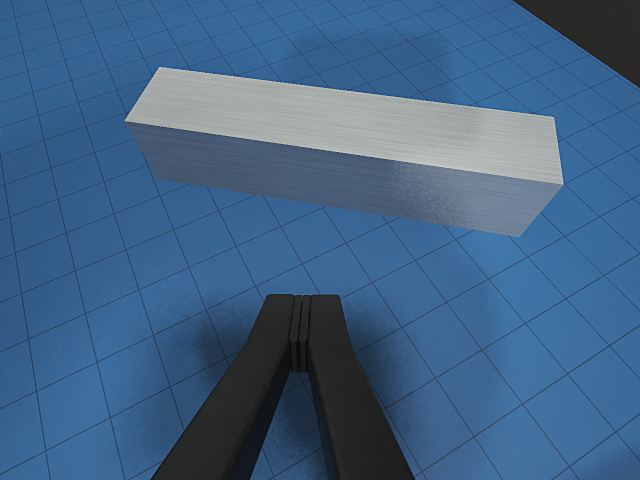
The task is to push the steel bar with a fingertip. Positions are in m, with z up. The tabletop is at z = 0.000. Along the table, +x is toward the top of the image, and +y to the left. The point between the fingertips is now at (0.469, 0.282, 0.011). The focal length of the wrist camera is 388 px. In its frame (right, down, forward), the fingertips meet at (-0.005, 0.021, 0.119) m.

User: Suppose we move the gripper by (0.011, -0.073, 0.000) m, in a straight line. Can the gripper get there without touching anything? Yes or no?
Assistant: Yes

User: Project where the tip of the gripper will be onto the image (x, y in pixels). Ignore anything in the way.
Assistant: (531, 276)

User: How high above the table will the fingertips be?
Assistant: 0.011 m

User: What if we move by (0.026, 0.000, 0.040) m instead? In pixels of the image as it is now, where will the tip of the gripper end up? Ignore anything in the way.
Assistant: (298, 154)

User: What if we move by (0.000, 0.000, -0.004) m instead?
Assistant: (303, 313)
